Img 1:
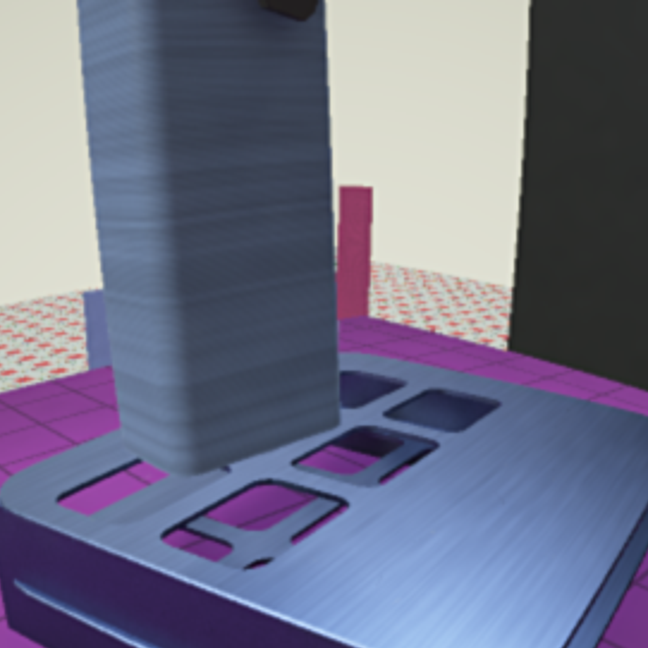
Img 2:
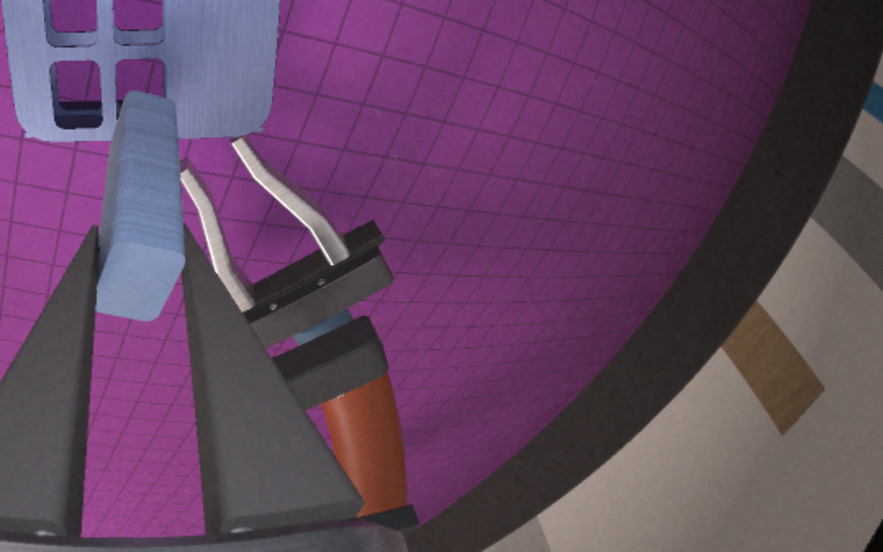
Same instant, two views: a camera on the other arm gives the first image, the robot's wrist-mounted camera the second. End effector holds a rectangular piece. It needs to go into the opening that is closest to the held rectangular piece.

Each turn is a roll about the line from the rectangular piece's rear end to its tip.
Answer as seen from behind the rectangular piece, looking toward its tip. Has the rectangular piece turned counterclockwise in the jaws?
no
